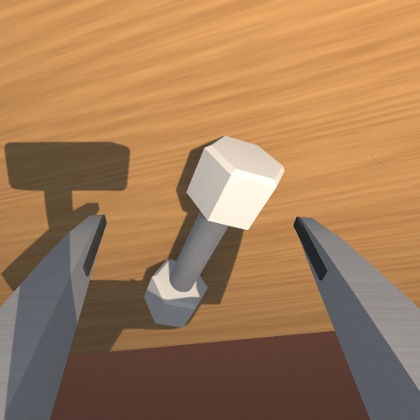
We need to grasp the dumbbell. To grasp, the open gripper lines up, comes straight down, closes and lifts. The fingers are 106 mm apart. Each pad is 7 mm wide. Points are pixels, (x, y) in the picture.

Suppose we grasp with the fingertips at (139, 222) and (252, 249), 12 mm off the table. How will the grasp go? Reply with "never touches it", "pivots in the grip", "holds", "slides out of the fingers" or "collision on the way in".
holds
